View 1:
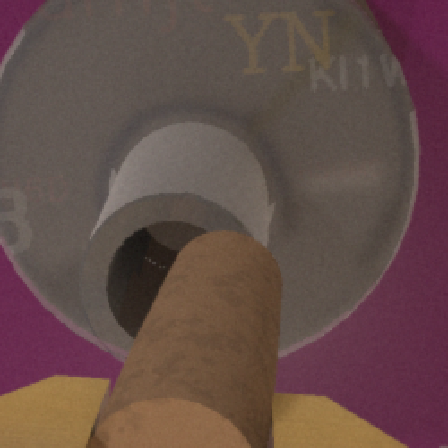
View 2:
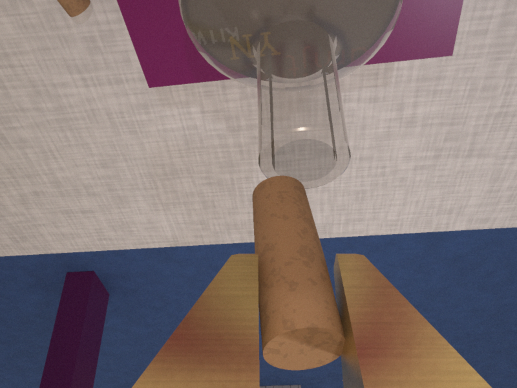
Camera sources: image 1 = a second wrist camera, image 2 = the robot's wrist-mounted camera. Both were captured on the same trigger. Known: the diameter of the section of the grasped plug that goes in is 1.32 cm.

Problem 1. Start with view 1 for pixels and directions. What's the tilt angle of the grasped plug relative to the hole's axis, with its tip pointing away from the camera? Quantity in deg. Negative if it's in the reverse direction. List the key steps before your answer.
Tip at (226, 283)
30 mm back along its center line: (183, 438)
If it were straight, that would be at (215, 398)
The difference has a component of 46.2 px further from the camera
At about 11.98 px/mm, that's 46.2 / 11.98 = 3.9 mm
Its back end leans asin(3.9 / 30) = 7° that way, so its tip points nearer to the camera
Answer: -7
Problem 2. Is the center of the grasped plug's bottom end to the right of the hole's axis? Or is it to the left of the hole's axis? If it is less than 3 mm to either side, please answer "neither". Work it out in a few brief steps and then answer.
Tip at (226, 283), hole at (172, 286)
Gap along the axis ≈ 6.9 mm
Pushed straight in, it lands at (228, 263)
Its miss has a component of 51.7 px to the right
Scale that way ≈ 9.44 px/mm
Offset = 51.7 / 9.44 = 5.5 mm
Answer: Right
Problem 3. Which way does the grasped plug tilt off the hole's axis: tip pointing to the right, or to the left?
Right
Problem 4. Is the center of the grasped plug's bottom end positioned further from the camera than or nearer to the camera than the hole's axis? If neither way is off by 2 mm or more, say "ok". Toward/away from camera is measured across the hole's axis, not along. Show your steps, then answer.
View 1: tip at (226, 283), hole at (172, 286)
View 2: tip at (278, 195), hole at (304, 161)
Let g be the gap along the axis, d the offset away from view 1's camera, and s the offset to the right in view 1
s ≈ 5.5 mm
In view 1 it looks -1.4 mm out along the axis: 0.31 g + 0.95 d - 0.05 s = -1.4
In view 2 it looks 6.7 mm out along the axis: 0.75 g - 0.64 d - 0.14 s = 6.7
Solving: g = 7.0 mm, d = -3.5 mm
Answer: Nearer
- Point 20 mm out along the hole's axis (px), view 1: (158, 353)
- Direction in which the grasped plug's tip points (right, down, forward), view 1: [0.11, -0.18, 0.98]
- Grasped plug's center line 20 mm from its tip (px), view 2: (291, 270)
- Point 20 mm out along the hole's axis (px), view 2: (311, 238)
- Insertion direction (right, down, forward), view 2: [-0.01, -0.79, 0.61]
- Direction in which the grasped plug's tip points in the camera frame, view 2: [-0.08, -0.70, 0.70]
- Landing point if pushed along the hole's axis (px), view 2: (277, 170)
